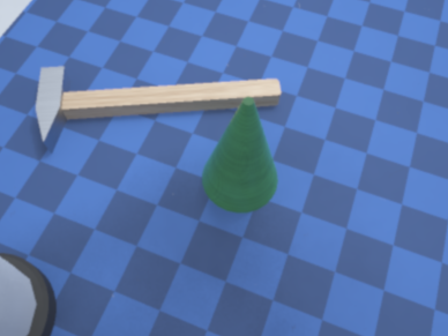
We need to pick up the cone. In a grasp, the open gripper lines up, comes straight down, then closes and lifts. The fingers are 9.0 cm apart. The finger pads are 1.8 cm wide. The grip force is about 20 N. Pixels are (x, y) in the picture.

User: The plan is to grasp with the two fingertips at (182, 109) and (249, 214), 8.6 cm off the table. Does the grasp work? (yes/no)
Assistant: no
